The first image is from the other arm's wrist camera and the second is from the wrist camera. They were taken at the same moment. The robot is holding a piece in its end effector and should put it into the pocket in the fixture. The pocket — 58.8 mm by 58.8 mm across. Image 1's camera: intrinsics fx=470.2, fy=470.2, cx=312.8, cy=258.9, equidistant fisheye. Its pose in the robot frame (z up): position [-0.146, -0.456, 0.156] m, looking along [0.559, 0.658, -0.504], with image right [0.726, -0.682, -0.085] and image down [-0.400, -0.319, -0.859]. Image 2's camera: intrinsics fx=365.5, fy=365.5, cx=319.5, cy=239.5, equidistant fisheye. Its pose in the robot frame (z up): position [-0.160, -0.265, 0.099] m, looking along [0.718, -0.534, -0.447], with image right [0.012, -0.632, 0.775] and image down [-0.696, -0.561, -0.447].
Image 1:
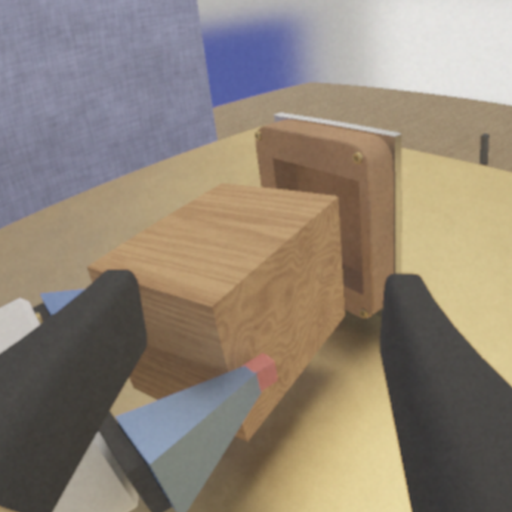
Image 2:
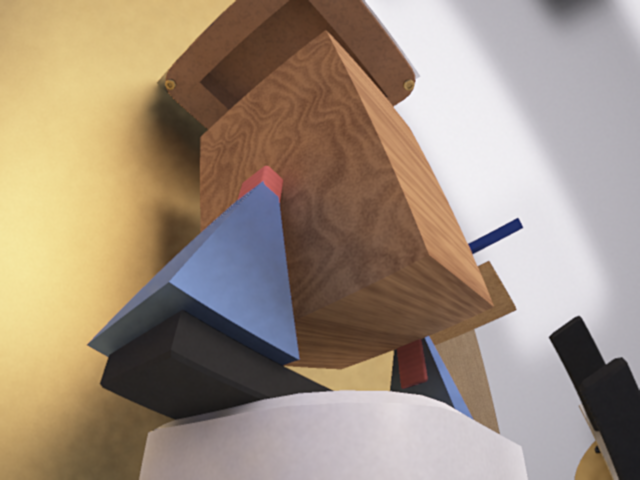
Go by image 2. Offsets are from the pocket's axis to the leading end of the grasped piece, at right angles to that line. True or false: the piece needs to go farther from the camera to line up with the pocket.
False

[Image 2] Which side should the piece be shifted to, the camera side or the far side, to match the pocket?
The camera side, 4.6 mm.
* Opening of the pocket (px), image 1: [316, 224]
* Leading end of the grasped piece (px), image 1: [282, 249]

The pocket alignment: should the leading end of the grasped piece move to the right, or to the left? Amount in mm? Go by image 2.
Left, 9.6 mm

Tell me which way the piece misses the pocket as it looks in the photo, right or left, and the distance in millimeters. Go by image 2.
Right, 9.6 millimeters
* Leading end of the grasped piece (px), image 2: [311, 128]
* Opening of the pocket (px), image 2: [292, 86]
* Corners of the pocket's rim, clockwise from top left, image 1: [272, 157], [358, 181], [363, 295], [285, 257]

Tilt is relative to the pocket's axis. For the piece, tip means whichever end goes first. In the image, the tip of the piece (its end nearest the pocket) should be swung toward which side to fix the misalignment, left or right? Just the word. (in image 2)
right

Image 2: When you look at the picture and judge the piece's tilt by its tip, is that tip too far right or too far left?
The tip is too far left.
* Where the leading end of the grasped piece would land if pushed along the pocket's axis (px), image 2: [313, 98]

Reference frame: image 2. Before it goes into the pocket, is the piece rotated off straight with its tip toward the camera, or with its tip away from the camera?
It's rotated with its tip toward the camera.
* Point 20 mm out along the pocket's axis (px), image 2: [288, 103]
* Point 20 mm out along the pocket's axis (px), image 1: [286, 239]

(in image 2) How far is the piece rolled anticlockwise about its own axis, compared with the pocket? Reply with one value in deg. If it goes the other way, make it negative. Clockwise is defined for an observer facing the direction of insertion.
0
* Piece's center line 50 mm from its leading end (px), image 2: [344, 244]
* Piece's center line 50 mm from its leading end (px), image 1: [213, 311]
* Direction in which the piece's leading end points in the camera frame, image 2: [-0.20, -0.84, 0.51]
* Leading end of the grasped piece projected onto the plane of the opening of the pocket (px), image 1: [331, 224]

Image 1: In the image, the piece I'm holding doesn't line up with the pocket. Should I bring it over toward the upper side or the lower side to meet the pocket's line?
upper
